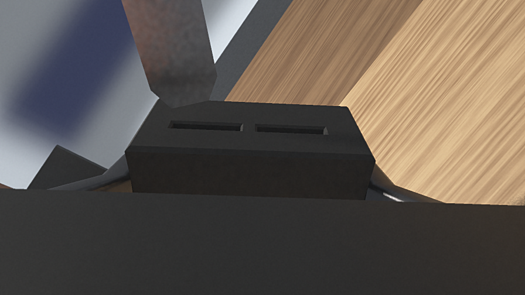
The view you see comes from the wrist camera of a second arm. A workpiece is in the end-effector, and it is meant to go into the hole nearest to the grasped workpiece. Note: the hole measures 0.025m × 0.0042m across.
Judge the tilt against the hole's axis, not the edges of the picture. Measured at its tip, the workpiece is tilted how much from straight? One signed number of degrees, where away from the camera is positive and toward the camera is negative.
-7°
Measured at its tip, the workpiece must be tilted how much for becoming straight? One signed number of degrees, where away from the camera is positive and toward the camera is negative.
+7°
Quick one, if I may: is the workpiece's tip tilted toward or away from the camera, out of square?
Toward
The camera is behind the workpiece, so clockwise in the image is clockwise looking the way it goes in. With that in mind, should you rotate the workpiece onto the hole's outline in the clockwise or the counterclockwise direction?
Rotate it in the clockwise direction.
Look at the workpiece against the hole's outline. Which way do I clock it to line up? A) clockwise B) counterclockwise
A
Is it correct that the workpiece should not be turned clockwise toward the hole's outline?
No
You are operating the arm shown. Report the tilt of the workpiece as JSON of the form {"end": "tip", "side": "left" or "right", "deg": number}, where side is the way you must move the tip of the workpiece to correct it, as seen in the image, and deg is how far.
{"end": "tip", "side": "left", "deg": 10}
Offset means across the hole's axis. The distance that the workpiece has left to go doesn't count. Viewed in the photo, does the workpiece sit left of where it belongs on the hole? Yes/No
Yes
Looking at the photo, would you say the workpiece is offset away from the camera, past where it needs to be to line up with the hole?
Yes
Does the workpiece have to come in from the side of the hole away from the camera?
Yes
